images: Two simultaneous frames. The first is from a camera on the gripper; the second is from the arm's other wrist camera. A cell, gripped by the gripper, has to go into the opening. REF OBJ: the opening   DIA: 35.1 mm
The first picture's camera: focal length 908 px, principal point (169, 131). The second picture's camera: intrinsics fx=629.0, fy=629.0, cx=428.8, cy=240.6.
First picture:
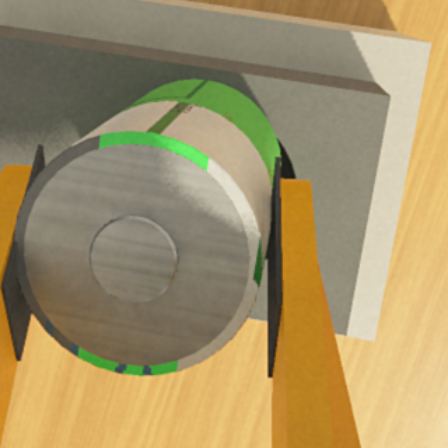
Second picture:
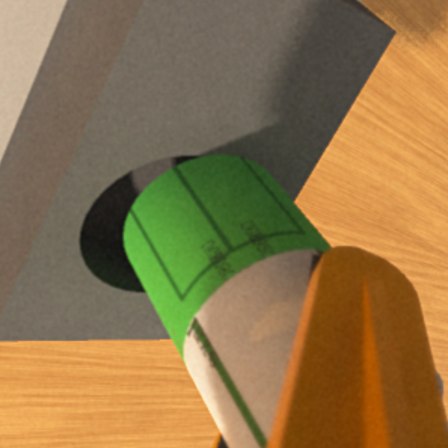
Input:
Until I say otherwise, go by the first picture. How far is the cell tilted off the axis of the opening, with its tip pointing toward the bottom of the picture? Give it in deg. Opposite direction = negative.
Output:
-0.8
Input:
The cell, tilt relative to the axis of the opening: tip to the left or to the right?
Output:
Right
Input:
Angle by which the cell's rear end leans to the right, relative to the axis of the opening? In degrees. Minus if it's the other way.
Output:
-2.4
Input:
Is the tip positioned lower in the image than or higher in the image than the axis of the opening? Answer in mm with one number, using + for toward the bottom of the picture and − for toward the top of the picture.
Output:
-6.1
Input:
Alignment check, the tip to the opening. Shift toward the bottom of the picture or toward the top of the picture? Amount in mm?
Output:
Down, 6.1 mm
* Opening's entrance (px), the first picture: (207, 193)
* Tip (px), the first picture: (195, 163)
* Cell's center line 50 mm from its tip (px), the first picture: (149, 233)
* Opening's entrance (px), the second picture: (174, 228)
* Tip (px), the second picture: (207, 222)
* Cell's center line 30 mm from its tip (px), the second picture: (270, 315)
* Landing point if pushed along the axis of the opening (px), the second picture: (205, 220)
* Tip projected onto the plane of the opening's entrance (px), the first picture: (196, 162)
